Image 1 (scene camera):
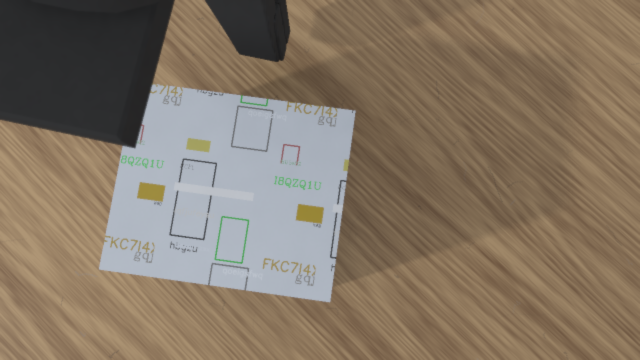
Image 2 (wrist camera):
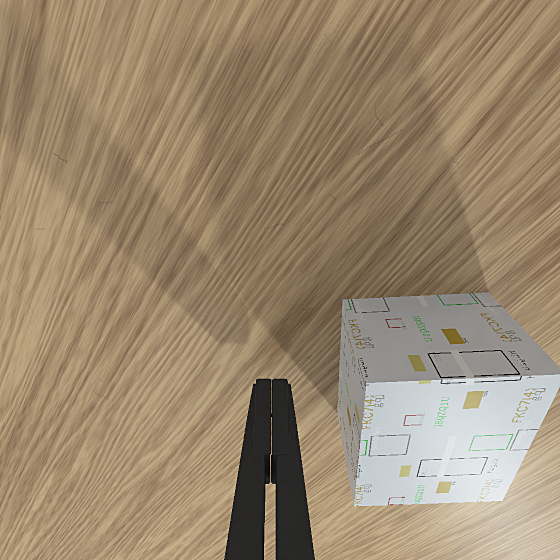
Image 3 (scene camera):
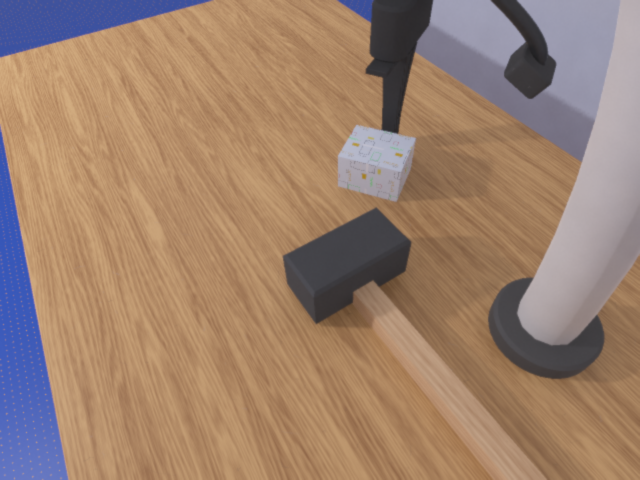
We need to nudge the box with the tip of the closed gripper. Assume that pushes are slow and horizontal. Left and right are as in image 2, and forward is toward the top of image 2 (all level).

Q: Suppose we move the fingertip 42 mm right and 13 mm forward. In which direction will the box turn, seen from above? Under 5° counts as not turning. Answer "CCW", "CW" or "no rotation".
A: CW
